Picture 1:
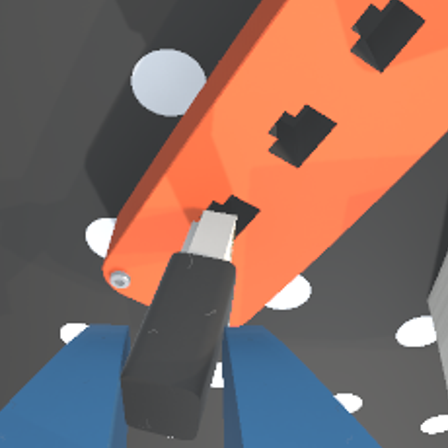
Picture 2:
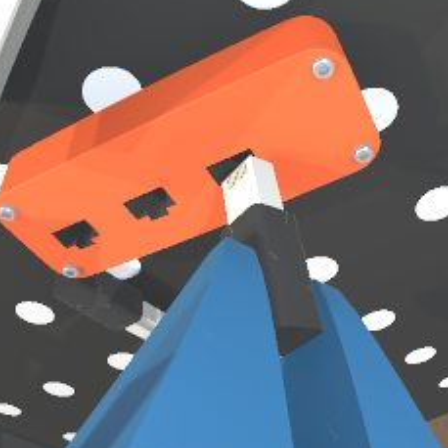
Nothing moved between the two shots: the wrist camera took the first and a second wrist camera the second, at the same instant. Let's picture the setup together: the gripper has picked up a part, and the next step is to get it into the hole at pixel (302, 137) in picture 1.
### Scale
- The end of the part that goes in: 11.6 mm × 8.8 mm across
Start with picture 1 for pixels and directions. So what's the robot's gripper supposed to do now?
Swing the part's back end 8° right and 5° away from the camera, pivoting on its tip. Roll it 28° clockwise, as seen from its back end. Move the part 16.2 mm right and 22.0 mm towards the camera. Then guide it straight in.
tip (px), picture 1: (218, 234)
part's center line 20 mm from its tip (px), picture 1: (195, 302)
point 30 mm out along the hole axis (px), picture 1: (315, 254)
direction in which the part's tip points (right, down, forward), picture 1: [0.26, -0.60, 0.76]
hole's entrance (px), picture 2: (149, 203)
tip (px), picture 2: (246, 173)
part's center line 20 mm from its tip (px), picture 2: (260, 243)
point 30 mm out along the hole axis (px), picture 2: (142, 299)
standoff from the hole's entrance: 2.4 mm
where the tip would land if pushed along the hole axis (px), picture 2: (245, 166)
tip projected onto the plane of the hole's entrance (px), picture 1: (219, 227)
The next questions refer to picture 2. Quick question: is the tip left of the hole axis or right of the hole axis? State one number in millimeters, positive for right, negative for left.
24.3
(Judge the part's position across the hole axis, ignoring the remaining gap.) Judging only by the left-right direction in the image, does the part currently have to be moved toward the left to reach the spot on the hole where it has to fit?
Yes
